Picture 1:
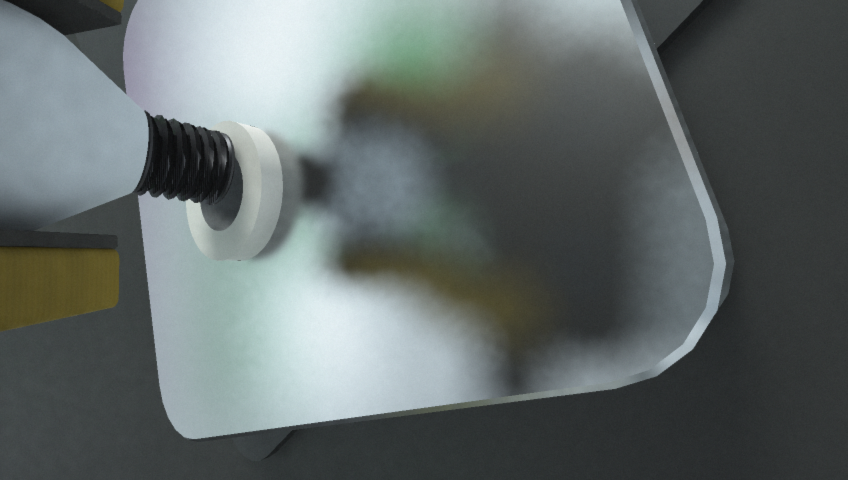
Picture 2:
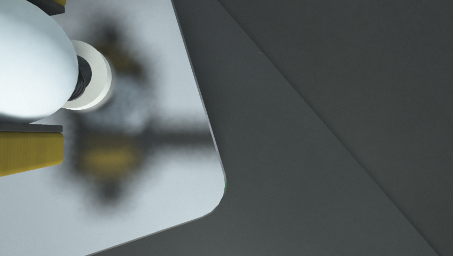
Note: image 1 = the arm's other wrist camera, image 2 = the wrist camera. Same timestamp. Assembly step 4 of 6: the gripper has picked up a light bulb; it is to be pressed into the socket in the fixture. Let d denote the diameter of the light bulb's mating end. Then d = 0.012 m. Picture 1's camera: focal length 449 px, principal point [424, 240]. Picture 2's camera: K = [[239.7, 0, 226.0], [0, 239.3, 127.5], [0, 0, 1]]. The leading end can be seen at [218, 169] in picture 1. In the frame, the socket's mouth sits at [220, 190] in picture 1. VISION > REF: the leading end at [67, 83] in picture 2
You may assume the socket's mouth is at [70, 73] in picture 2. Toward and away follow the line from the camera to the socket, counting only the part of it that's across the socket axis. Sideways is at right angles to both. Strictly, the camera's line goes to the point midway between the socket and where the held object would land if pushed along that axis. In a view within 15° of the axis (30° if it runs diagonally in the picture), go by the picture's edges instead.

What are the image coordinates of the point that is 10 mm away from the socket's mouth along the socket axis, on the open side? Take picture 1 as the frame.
[153, 182]

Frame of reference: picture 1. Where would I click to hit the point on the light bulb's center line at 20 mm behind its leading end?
[60, 136]

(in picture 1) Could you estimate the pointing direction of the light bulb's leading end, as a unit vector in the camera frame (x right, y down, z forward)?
[0.65, 0.09, 0.75]

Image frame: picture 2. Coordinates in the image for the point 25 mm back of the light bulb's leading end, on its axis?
[10, 64]

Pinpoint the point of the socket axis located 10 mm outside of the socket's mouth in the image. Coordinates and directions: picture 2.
[51, 64]

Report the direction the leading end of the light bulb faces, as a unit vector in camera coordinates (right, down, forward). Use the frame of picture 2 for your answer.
[-0.17, -0.02, 0.99]

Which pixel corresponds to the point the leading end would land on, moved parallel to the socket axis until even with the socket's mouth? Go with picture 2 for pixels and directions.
[68, 83]

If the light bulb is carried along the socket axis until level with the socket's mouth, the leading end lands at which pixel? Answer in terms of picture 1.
[223, 170]

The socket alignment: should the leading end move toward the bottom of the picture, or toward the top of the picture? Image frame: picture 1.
down

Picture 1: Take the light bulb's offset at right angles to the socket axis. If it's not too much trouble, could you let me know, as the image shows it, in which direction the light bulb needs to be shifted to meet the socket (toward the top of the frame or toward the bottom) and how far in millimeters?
Toward the bottom of the frame, 3.4 mm

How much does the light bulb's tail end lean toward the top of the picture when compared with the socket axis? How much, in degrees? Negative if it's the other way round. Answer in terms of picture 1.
3

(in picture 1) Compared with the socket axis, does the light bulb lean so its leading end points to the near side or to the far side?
near side
